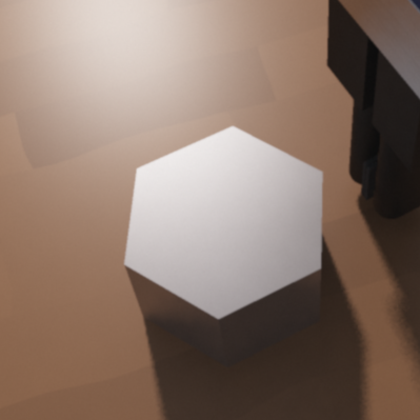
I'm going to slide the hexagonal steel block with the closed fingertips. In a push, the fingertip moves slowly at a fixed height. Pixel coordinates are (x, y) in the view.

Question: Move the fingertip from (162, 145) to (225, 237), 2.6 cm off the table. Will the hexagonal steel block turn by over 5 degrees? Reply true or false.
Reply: false
